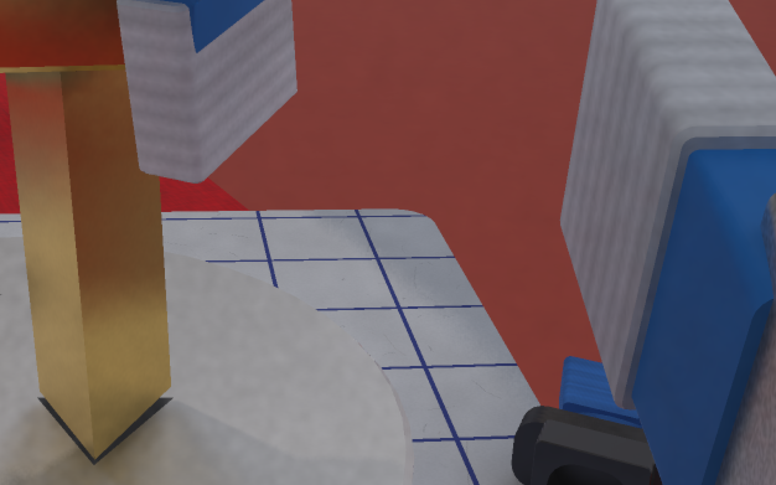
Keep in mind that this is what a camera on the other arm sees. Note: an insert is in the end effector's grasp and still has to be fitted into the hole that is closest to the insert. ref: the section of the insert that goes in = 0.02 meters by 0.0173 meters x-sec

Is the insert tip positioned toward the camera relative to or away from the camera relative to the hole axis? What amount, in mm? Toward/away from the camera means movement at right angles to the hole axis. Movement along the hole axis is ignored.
0.1 mm away
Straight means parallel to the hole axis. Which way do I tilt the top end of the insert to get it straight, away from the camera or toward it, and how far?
Away from the camera, 3.4 degrees
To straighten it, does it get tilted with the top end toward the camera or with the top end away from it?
Top away
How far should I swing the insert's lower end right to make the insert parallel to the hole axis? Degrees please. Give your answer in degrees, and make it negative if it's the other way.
-3.0
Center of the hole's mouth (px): (101, 418)
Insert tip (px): (102, 413)
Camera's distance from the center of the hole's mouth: 18.9 cm
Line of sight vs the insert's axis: 55.1°
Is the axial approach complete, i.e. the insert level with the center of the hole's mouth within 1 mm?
Yes
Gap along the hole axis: 0.8 mm
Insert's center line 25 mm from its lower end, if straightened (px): (99, 260)
